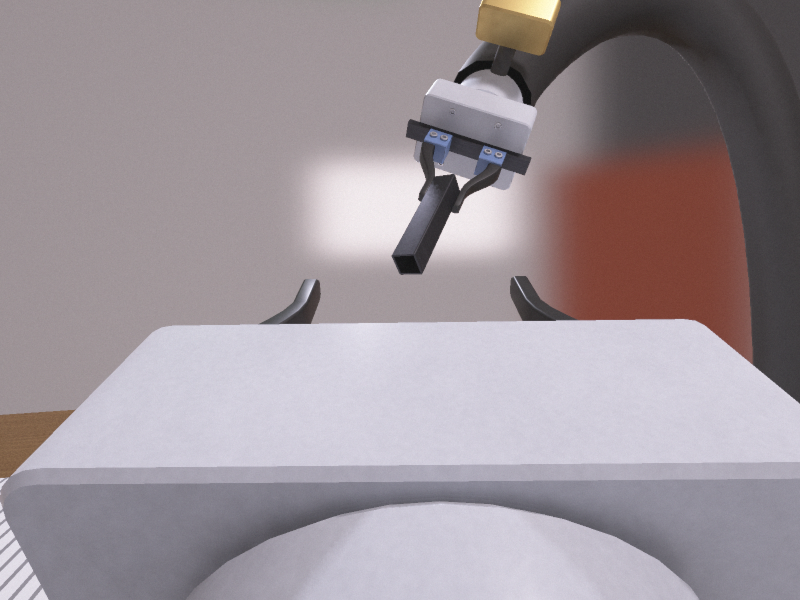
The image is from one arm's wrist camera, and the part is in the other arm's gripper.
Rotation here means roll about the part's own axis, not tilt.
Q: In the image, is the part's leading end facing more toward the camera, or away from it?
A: toward
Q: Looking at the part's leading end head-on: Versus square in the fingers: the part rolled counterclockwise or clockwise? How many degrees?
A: counterclockwise, 29 degrees
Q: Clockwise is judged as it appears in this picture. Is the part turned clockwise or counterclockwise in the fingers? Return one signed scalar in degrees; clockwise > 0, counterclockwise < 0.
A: -29
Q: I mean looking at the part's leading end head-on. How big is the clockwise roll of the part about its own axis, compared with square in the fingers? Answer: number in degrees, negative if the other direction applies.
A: -29
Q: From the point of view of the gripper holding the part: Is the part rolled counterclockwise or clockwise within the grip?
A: clockwise
